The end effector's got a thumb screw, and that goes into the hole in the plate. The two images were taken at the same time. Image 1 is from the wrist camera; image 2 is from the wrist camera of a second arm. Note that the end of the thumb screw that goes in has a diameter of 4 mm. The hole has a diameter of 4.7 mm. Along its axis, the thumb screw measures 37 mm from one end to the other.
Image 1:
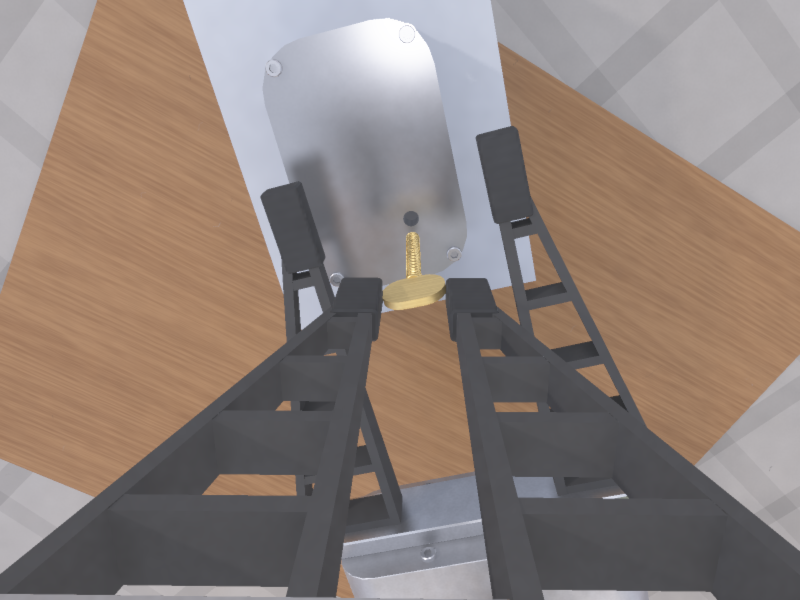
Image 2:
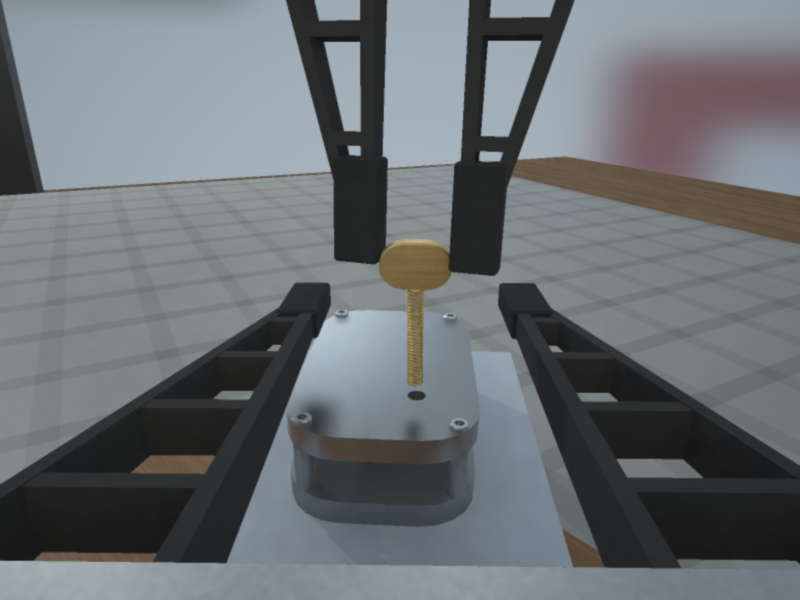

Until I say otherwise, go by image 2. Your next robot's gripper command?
Swing the thumb screw's rear end 6.4 degrees away from the camera, pivoting on its tip. Shift the thumb screw 3.8 mm away from the camera. Then slide it straight in.
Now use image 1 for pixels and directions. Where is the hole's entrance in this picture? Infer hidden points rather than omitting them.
(411, 218)
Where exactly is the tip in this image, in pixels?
(412, 237)
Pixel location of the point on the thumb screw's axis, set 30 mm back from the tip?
(414, 289)
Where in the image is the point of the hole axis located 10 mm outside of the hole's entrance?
(411, 229)
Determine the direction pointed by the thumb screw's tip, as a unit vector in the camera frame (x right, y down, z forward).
[0.00, -0.51, 0.86]
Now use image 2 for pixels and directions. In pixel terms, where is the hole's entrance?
(416, 395)
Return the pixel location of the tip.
(415, 382)
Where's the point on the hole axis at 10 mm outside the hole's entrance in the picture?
(417, 360)
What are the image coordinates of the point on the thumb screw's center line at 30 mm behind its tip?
(415, 270)
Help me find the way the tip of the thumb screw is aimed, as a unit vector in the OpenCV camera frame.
[0.01, 0.88, 0.47]
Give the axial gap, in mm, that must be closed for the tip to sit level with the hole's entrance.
6.0 mm
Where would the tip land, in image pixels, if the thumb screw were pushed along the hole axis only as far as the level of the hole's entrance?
(414, 403)
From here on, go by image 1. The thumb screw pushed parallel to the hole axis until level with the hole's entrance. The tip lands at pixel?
(412, 231)
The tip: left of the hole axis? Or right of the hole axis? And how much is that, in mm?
Right, 0.4 mm
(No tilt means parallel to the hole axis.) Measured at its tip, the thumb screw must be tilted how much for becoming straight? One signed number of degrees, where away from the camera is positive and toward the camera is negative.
+6.5°
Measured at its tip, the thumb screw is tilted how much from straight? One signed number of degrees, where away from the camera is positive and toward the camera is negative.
-6.5°
